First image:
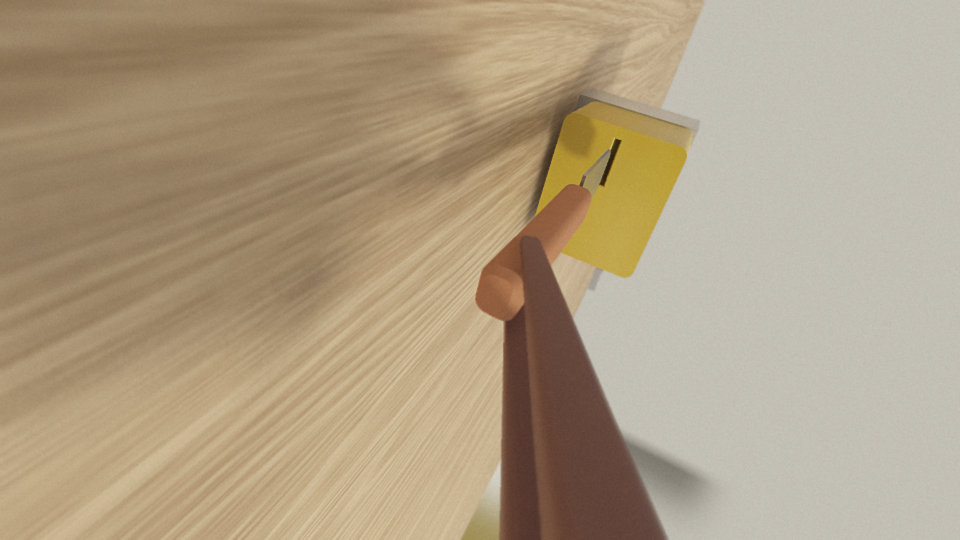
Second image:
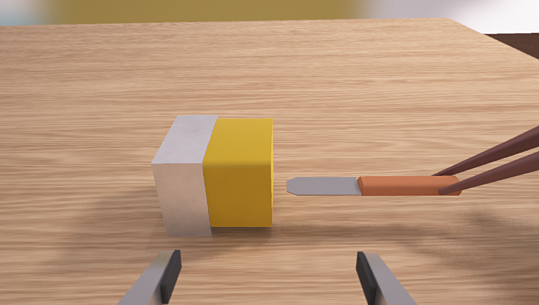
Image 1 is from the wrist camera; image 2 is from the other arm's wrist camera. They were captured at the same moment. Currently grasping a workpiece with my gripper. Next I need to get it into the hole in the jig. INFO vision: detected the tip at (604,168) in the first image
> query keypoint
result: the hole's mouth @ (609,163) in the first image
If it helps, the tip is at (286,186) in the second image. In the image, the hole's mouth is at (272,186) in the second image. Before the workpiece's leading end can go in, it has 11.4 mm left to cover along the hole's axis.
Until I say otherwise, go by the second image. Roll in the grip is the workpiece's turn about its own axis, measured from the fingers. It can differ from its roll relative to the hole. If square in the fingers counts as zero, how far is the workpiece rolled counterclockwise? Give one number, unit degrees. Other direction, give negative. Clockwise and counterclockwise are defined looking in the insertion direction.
0
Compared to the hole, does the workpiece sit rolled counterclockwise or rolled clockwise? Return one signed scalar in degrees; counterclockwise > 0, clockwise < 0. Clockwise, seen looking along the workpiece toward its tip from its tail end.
0
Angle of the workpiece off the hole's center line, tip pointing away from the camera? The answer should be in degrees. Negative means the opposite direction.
0
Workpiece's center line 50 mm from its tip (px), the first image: (579,198)
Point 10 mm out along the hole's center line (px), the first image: (605,167)
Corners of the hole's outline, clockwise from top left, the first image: (614,138), (620,140), (603,186), (597,184)
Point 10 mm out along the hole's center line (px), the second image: (284,186)
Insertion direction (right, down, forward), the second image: [-1.00, 0.01, 0.02]
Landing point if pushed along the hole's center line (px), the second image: (272,186)
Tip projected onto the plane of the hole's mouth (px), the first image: (609,163)
